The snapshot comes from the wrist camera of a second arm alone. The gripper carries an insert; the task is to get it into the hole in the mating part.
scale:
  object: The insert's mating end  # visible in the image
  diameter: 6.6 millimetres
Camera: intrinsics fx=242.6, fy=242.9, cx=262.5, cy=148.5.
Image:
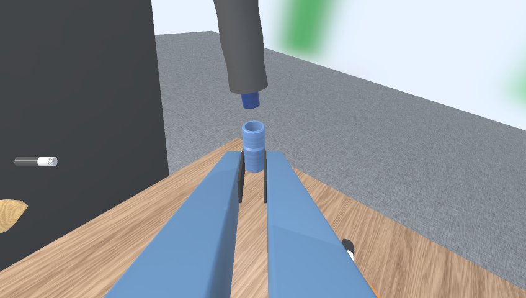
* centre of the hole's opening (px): [253, 126]
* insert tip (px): [251, 105]
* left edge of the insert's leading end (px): [242, 106]
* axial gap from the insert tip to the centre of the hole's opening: 12.1 mm
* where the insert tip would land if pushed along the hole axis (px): [252, 132]
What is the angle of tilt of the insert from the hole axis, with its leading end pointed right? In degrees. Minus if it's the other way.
6
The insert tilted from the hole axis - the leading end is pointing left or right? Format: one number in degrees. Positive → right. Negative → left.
6
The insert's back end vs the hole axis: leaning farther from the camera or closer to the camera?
farther
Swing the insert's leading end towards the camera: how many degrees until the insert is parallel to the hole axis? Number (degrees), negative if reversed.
-6
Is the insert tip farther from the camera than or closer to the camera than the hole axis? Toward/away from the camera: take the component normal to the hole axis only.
closer
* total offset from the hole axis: 4.4 mm
